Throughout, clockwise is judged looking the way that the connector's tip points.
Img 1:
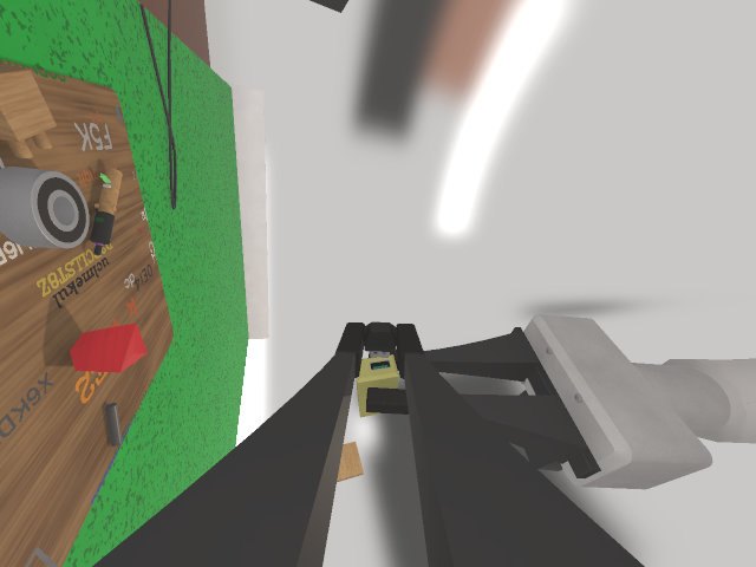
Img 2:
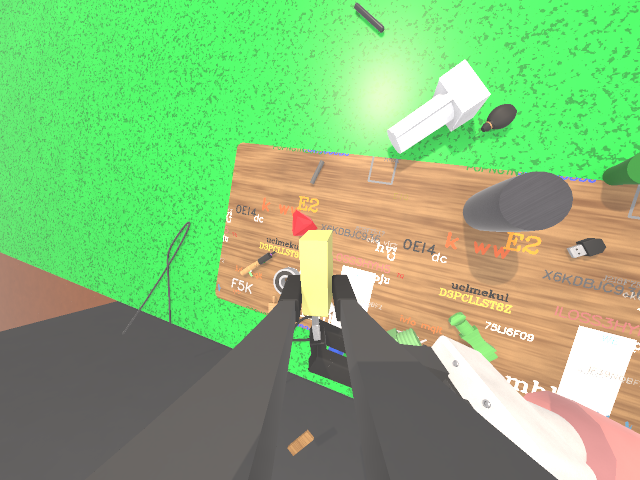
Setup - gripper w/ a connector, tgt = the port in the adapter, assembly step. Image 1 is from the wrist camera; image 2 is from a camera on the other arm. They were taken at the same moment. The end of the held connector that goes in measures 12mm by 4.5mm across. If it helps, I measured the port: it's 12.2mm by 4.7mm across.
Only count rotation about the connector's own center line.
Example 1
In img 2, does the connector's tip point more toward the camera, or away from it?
Toward
